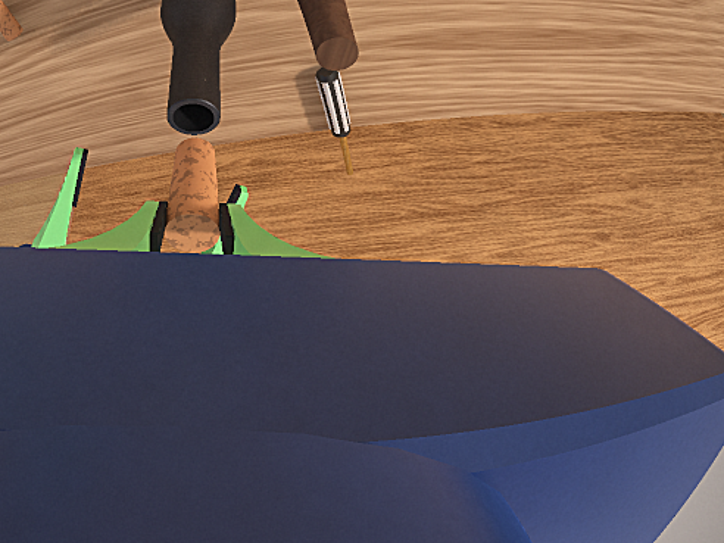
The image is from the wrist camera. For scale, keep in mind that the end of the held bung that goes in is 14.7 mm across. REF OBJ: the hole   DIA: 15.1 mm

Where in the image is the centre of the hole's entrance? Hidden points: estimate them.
[193, 118]
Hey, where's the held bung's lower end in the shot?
[195, 154]
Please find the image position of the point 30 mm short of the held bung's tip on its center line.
[192, 213]
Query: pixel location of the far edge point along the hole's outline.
[192, 131]
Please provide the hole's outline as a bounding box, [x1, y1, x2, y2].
[172, 103, 214, 131]
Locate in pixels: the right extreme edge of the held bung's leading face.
[214, 154]
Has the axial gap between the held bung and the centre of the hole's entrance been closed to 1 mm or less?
no
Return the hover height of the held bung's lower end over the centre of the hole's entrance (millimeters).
16.8 mm
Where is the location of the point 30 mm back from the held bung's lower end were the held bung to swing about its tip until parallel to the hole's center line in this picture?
[192, 230]
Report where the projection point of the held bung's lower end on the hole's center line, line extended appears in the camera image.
[191, 153]
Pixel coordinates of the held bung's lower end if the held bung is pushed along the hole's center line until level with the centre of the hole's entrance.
[196, 118]
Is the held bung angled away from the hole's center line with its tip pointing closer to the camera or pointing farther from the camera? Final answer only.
farther
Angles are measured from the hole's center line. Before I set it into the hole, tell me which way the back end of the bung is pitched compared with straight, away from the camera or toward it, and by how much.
Toward the camera by 16°
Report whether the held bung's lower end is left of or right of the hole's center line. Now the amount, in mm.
right, 1.1 mm
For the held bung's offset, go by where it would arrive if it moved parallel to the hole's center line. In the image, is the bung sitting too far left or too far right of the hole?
Right
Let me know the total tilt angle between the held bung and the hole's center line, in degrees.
16°
